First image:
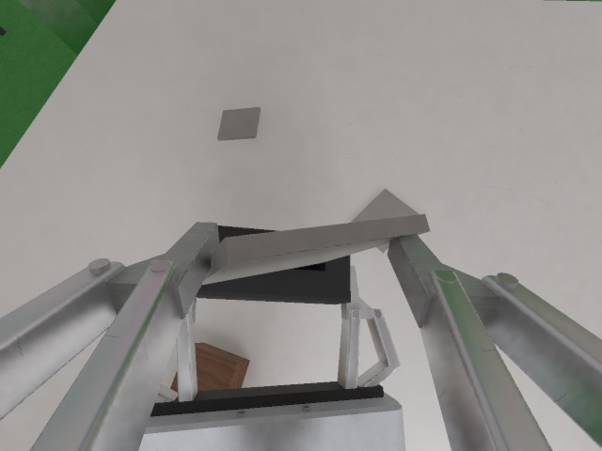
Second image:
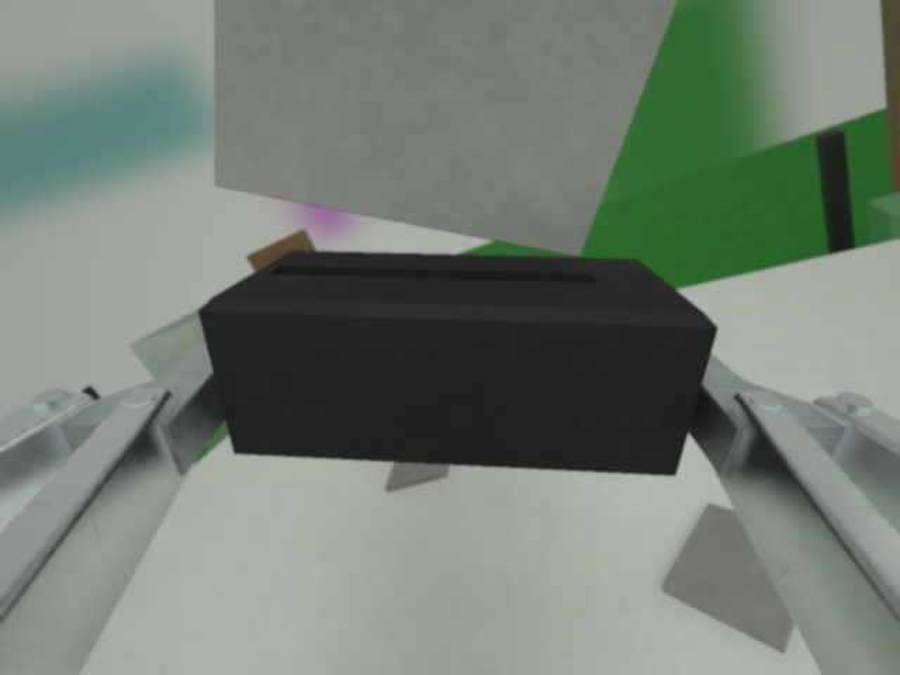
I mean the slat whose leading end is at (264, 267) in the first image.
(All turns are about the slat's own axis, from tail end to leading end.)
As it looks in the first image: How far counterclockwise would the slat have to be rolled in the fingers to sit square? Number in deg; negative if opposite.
-15
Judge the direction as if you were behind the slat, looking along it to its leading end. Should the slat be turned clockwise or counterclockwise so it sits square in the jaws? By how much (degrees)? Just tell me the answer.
15° clockwise
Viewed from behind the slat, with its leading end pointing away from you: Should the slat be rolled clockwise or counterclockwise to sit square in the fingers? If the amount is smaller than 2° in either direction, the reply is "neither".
Clockwise
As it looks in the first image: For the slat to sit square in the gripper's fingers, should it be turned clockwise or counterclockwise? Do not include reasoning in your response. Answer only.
Clockwise
